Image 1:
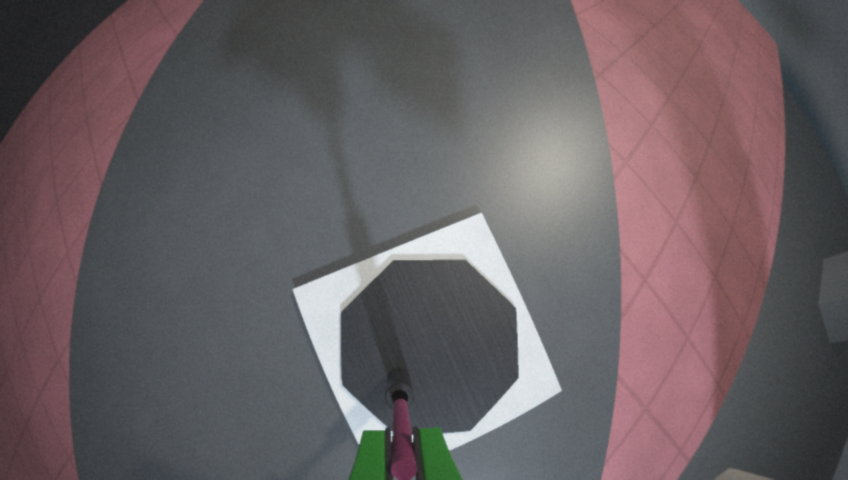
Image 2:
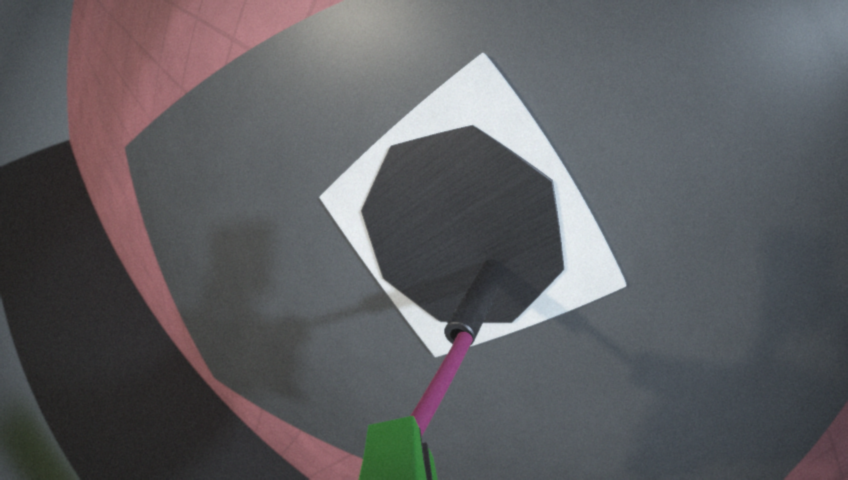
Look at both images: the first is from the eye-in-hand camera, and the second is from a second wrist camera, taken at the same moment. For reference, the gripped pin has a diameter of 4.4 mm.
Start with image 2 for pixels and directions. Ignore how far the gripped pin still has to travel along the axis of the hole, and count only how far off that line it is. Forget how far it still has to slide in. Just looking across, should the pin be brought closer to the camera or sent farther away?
farther away
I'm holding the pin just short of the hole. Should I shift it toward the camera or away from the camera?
I should shift it away from the camera.
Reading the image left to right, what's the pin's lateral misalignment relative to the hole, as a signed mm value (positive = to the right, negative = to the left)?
+1.9 mm
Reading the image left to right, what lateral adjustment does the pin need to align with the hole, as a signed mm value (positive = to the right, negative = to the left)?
-1.9 mm
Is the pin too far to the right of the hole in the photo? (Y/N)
Y
